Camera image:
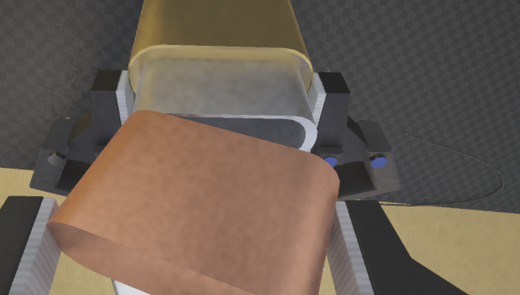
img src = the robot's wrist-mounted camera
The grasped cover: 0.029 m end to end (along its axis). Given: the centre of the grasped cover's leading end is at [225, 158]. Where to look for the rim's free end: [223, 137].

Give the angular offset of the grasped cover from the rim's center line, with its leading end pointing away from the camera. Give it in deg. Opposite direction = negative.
0
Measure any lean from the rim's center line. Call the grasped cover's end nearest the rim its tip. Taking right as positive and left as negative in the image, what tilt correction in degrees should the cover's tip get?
-22°
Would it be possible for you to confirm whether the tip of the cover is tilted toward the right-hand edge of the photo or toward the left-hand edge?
It is tilted toward the right-hand edge.
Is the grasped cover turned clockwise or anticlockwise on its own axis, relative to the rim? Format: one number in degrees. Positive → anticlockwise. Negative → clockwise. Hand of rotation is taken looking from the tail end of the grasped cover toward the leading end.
3
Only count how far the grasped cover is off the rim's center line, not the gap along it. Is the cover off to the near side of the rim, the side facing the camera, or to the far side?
near
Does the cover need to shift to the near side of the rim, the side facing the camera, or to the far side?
far
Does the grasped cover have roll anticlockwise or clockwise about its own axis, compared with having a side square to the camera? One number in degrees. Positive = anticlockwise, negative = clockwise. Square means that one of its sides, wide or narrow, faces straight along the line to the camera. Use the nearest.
15
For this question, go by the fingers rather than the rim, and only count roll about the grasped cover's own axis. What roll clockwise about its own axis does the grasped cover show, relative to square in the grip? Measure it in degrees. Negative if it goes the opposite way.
-3
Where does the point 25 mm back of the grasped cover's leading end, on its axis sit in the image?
[176, 262]
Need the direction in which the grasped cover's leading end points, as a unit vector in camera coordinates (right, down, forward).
[0.36, -0.68, 0.63]
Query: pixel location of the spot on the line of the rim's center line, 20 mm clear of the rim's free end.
[227, 209]
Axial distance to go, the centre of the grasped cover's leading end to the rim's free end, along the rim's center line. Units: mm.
9.3 mm
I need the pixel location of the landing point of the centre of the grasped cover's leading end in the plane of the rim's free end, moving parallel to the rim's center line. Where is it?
[224, 127]
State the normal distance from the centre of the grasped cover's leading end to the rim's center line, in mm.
3.3 mm
